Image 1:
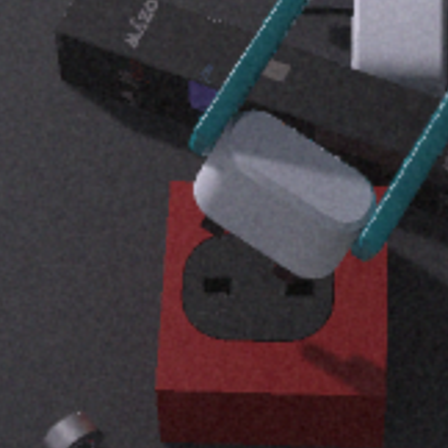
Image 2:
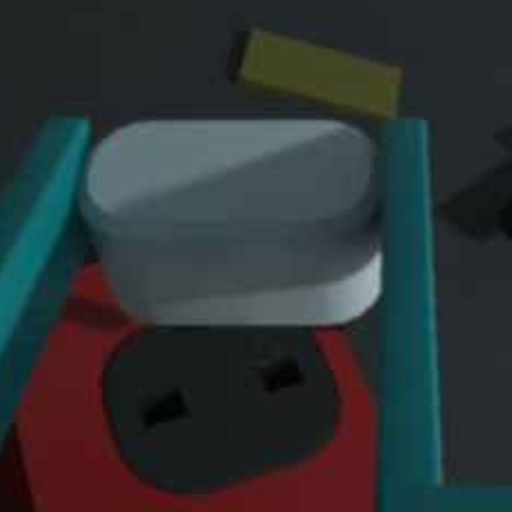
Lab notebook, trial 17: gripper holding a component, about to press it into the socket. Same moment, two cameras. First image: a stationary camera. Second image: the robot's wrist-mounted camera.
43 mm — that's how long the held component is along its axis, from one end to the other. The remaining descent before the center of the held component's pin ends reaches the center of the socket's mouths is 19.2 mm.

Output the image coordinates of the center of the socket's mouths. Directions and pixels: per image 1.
[258, 286]

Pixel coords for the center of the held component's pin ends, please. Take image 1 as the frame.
[247, 251]

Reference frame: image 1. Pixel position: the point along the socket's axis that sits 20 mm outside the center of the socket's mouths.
[257, 247]

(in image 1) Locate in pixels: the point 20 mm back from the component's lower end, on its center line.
[271, 213]

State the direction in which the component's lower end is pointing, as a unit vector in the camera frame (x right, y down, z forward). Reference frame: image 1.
[-0.32, 0.58, 0.75]

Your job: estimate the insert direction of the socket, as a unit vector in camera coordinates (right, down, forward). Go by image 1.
[0.00, 0.62, 0.79]

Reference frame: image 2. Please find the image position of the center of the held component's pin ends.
[259, 320]

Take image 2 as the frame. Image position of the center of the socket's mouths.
[223, 390]

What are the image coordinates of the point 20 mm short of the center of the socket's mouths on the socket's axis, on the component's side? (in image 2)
[247, 324]

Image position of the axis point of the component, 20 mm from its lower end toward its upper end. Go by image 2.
[247, 257]

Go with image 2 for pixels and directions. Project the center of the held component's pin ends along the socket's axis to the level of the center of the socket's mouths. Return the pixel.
[235, 383]

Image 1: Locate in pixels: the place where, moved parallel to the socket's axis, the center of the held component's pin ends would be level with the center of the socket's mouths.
[248, 288]

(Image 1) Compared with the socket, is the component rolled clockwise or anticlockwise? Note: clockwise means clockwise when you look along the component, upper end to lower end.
Clockwise

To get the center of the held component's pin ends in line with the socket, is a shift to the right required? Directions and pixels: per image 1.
Yes

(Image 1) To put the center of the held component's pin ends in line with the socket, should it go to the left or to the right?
Right

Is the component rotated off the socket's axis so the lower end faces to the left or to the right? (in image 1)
Left

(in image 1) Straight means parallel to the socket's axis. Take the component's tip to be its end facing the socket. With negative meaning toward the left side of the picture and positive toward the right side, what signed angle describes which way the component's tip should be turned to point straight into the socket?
+19°

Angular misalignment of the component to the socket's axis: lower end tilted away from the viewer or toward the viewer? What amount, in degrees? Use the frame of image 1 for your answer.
1° away

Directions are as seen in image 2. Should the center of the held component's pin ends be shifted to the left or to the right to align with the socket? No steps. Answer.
Left

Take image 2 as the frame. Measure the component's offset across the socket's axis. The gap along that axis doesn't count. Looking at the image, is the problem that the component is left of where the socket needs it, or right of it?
It's right of it.
